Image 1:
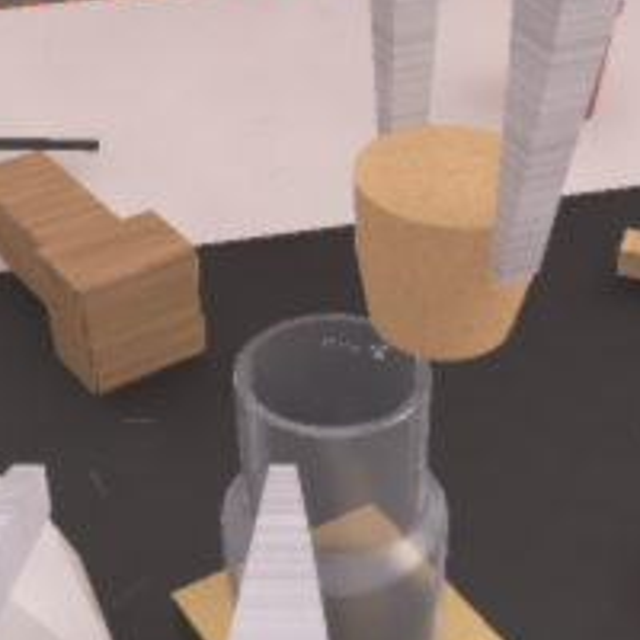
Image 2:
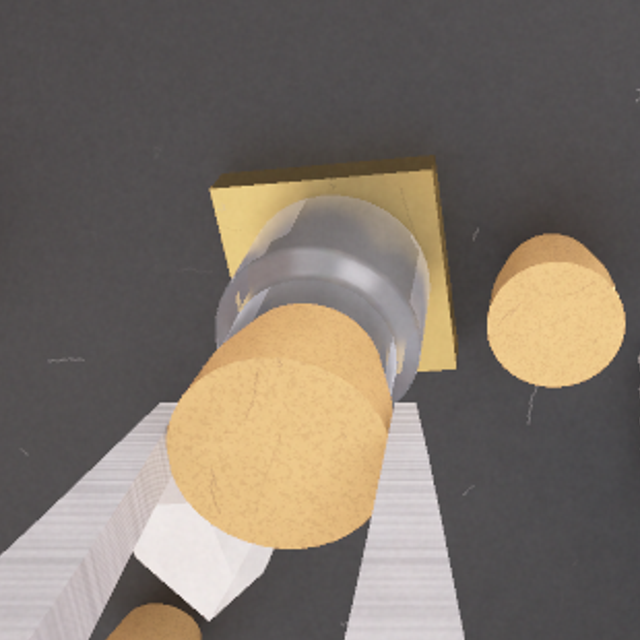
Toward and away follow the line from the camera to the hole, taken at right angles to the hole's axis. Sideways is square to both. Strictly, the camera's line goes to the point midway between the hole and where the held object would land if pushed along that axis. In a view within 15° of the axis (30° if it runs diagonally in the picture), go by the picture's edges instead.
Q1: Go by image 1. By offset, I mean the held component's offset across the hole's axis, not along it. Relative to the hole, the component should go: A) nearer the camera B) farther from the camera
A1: A
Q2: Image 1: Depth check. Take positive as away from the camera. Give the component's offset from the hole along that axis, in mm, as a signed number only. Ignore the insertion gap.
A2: +2.7
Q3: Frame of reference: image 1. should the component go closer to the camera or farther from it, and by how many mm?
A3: closer to the camera, 2.7 mm
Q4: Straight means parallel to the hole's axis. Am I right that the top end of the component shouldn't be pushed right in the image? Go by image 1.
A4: Yes
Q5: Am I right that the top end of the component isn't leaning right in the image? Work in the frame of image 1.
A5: No
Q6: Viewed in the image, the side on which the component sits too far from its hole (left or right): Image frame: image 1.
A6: Right
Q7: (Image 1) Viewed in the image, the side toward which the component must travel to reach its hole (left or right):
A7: Left
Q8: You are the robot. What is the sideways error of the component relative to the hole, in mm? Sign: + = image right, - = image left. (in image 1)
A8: +20.9 mm
